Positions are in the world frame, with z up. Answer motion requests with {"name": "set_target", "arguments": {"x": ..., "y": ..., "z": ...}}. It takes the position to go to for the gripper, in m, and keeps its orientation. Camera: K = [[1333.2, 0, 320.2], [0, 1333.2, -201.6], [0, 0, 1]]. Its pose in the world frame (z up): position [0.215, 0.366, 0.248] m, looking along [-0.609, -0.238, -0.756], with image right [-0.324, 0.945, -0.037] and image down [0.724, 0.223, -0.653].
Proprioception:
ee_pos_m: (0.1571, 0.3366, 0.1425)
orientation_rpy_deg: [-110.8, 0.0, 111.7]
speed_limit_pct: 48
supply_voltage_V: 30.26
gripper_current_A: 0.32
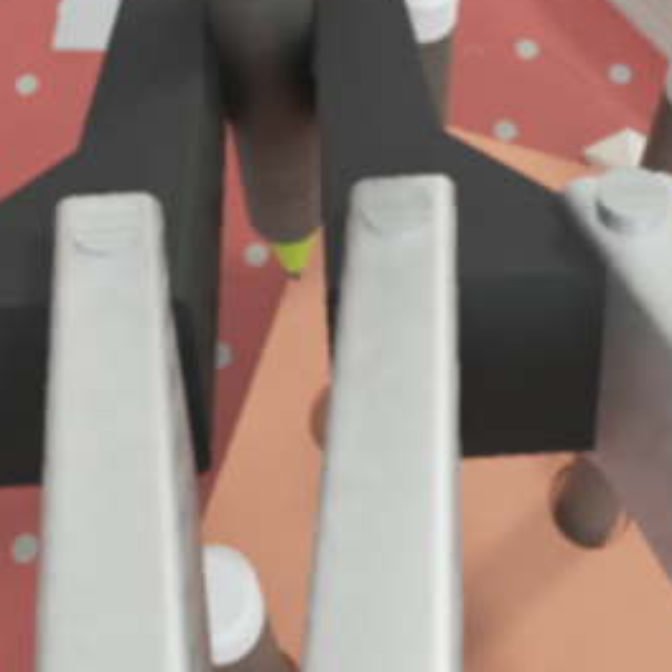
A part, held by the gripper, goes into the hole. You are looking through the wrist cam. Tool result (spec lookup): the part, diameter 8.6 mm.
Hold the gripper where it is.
{"name": "set_target", "arguments": {"x": 0.1571, "y": 0.3366, "z": 0.1425}}
